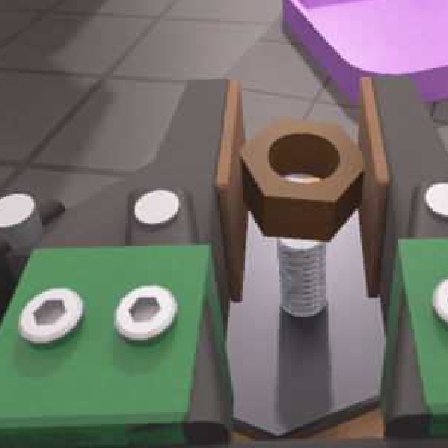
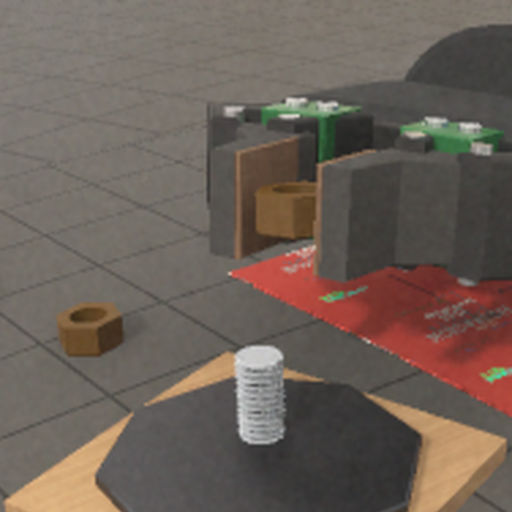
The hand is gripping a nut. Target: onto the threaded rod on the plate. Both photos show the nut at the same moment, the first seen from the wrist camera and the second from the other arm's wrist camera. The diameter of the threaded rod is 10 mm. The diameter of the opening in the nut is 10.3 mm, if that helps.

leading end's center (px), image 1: (300, 198)
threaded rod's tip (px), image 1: (301, 231)
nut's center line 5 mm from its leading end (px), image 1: (302, 174)
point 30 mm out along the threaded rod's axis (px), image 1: (297, 96)
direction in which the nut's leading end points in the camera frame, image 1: [-0.07, 0.79, 0.60]
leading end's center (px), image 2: (299, 229)
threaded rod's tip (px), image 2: (258, 355)
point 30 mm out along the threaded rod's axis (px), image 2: (252, 217)
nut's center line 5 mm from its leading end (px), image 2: (298, 205)
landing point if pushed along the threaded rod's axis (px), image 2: (301, 325)
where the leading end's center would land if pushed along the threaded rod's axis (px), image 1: (303, 300)
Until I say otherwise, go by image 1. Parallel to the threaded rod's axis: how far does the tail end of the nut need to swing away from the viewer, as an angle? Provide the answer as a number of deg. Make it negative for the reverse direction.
7
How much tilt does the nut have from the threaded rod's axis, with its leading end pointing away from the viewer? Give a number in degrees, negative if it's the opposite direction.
7
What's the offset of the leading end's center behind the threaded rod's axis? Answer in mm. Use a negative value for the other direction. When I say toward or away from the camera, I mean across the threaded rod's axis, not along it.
-16.3
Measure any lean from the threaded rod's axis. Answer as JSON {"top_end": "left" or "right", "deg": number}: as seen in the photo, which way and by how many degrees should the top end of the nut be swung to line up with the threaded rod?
{"top_end": "left", "deg": 4}
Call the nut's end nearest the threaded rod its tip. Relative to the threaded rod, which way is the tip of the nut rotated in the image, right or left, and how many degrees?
Left, 4 degrees
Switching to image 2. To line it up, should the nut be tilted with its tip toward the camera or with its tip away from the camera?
Tilt it 8° with its tip away from the camera.
